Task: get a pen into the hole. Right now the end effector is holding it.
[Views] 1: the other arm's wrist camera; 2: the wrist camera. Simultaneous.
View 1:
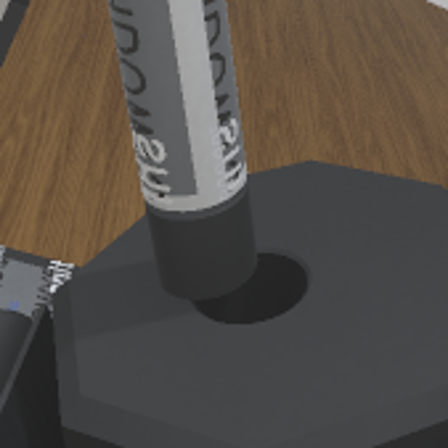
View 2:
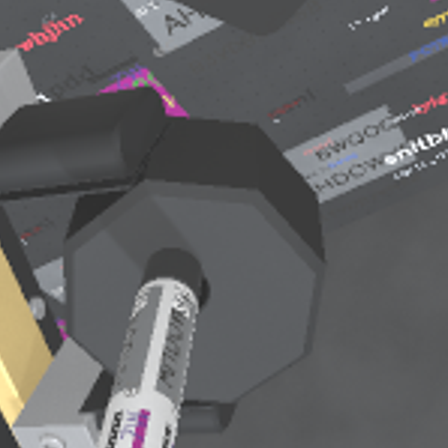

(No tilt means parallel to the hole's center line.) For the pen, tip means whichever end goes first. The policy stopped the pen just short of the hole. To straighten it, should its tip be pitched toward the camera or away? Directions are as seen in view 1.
Its tip should be pitched toward the camera.

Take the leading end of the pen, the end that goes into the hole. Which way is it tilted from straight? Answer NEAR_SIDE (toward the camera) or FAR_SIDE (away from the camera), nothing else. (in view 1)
FAR_SIDE

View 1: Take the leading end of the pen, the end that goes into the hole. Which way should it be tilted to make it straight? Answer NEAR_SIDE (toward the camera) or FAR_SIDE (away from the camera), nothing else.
NEAR_SIDE

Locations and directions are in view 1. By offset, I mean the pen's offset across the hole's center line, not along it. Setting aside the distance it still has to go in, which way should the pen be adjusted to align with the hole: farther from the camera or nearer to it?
Nearer

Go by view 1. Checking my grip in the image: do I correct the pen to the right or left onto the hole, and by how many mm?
Right, 4 mm
